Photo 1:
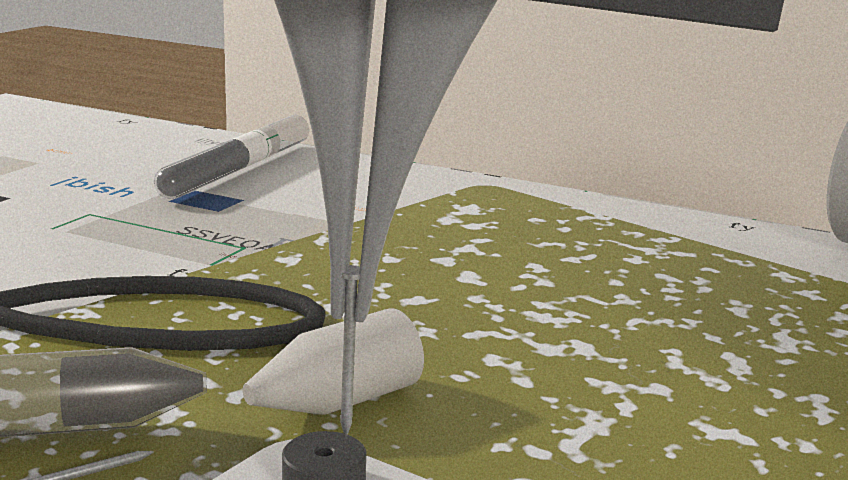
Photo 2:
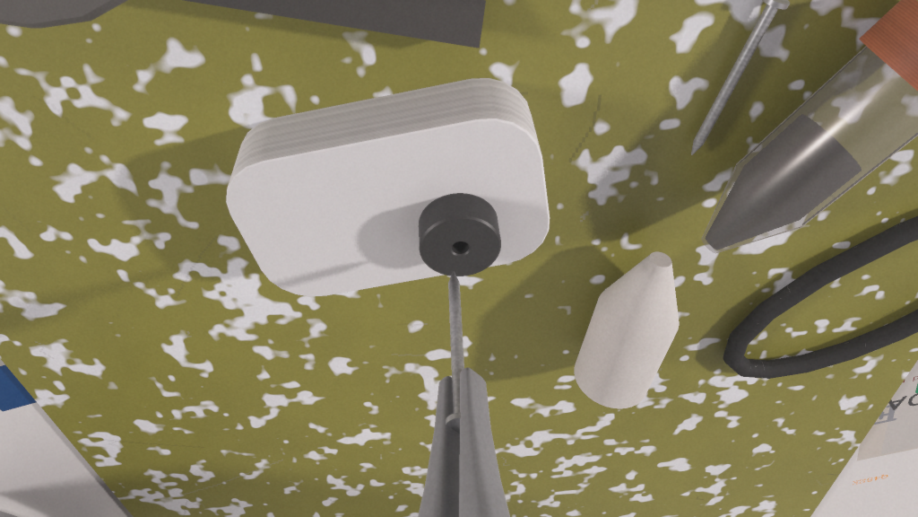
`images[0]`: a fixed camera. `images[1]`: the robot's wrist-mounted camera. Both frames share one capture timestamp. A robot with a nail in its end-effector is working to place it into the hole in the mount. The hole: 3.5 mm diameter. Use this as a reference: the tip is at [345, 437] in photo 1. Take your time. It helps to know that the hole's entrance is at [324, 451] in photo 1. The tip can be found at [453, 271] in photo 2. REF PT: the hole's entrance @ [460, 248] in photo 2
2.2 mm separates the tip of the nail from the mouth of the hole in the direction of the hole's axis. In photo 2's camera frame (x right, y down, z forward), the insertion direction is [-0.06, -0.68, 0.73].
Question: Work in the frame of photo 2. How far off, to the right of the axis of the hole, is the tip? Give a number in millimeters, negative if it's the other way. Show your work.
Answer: Tip at [453, 271], hole at [460, 248]
Gap along the axis ≈ 2.2 mm
Pushed straight in, it lands at [452, 264]
Its miss has a component of 8.9 px left
Scale that way ≈ 4.82 px/mm
Offset = 8.9 / 4.82 = 1.8 mm
Answer: -1.8
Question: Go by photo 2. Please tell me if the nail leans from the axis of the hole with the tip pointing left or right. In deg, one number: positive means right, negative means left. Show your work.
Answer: Tip at [453, 271]
30 mm back along its center line: [459, 394]
If it were straight, that would be at [462, 392]
The difference has a component of 3.6 px left
At about 5.74 px/mm, that's 3.6 / 5.74 = 0.6 mm
Its tail end leans asin(0.6 / 30) = 1° that way, so its tip points right
Answer: 1
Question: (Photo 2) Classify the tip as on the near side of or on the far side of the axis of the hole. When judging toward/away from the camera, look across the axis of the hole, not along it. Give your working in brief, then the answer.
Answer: Photo 2: tip at [453, 271], hole at [460, 248]
Photo 1: tip at [345, 437], hole at [324, 451]
Let g be the gap along the axis, d the offset away from photo 2's camera, and s the offset to the right in photo 2
s ≈ -1.8 mm
In photo 2 it looks 4.5 mm out along the axis: 0.68 g + 0.73 d + 0.01 s = 4.5
In photo 1 it looks 4.3 mm across the axis (right is positive): 0.72 d - 0.7 s = 4.3
Solving: g = 2.1 mm, d = 4.2 mm
Answer: Far side
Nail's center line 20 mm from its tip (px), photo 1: [349, 347]
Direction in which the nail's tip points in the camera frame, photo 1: [-0.06, 0.94, 0.34]
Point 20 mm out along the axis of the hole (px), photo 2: [467, 322]
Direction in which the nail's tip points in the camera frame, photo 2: [-0.04, -0.69, 0.73]
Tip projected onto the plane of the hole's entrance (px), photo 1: [345, 446]
